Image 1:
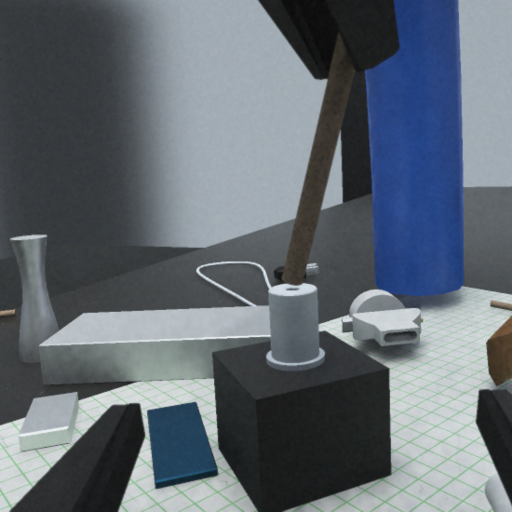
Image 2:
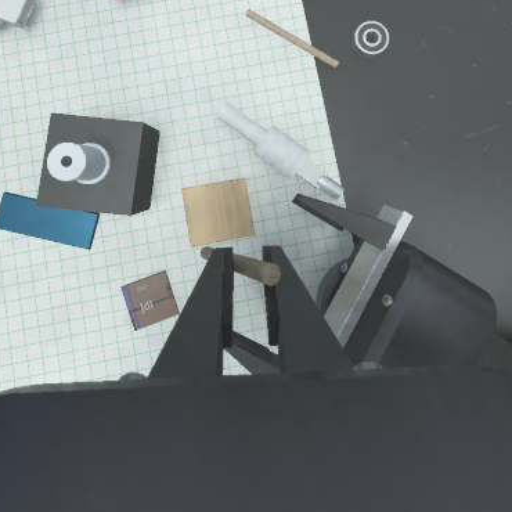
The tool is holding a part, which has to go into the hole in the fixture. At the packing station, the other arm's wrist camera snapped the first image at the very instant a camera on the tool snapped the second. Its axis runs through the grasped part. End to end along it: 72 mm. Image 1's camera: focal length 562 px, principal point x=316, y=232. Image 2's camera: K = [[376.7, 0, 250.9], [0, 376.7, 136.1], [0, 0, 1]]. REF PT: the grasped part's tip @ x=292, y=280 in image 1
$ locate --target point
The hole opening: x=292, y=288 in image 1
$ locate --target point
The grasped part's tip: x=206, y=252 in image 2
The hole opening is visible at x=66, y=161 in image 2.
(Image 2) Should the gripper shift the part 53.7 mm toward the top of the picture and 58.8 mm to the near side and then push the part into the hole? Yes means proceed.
No. That move goes the wrong way. Tilt the part's tail end 2° toward the bottom of the picture and 19° to the far side, pivoting on its leading end. Shift the part 53.7 mm toward the top of the picture and 58.8 mm to the far side. Then push it straight in.
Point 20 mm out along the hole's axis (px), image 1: x=290, y=236
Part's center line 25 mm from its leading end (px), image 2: x=221, y=258
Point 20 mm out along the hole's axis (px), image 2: x=43, y=159
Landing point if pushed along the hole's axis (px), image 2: x=211, y=243
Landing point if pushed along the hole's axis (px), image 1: x=296, y=367
